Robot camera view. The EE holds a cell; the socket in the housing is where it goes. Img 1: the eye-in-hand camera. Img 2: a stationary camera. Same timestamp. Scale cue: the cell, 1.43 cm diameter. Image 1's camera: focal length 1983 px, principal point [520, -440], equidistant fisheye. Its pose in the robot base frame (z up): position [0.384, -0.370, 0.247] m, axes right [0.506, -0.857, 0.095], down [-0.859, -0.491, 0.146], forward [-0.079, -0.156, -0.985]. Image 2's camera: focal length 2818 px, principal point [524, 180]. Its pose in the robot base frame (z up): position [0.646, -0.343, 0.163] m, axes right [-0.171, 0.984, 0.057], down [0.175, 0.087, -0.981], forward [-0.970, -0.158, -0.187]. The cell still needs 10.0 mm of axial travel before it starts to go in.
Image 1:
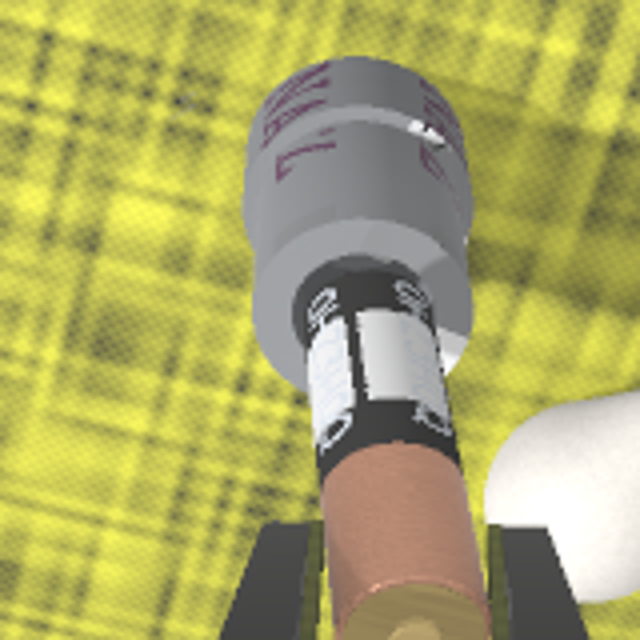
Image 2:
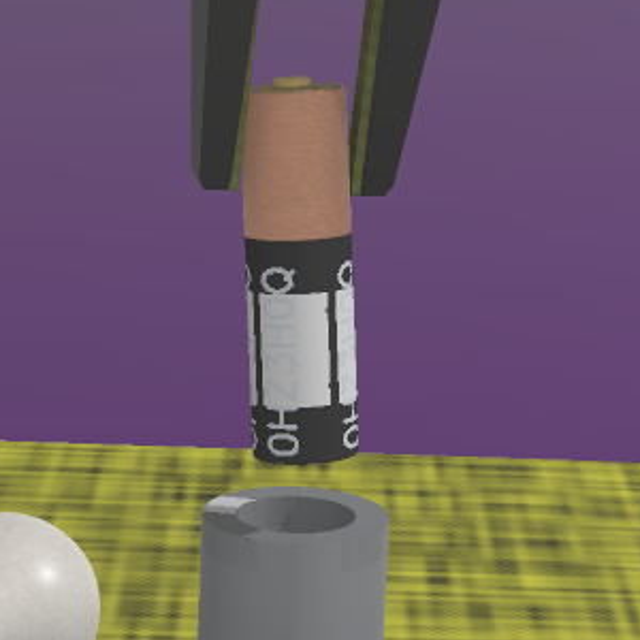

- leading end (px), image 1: [368, 320]
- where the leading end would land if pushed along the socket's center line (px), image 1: [365, 277]
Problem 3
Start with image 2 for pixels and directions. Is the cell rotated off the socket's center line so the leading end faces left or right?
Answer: right
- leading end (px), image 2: [306, 455]
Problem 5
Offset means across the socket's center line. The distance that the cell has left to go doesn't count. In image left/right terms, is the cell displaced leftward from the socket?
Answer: No
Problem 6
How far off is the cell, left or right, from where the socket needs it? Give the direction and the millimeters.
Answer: 1.0 mm right
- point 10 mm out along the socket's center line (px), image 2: [298, 444]
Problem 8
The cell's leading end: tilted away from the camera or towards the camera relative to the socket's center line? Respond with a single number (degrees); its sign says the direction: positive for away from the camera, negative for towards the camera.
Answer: -5
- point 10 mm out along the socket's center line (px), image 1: [365, 359]
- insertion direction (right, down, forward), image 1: [-0.10, -0.15, 0.98]
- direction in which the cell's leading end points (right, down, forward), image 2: [0.03, 0.99, 0.11]
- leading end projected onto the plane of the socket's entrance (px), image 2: [303, 526]
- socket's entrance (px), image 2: [295, 514]
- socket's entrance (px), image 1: [363, 315]
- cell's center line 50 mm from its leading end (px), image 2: [292, 86]
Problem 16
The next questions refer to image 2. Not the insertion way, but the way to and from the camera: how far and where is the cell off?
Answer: 5.0 mm too close to the camera
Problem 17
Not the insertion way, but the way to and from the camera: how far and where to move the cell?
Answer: 5.0 mm farther from the camera
